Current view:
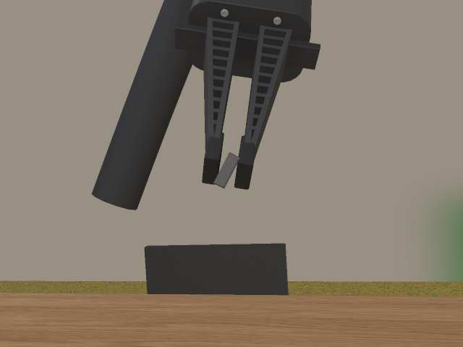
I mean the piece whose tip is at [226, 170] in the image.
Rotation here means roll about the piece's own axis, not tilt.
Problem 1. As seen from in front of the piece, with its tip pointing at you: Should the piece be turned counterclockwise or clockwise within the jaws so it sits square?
counterclockwise
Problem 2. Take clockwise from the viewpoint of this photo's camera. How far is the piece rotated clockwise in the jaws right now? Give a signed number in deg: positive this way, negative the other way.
18.8
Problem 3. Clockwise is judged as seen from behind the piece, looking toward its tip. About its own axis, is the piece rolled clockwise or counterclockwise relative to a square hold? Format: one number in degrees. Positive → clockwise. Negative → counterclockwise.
-18.8
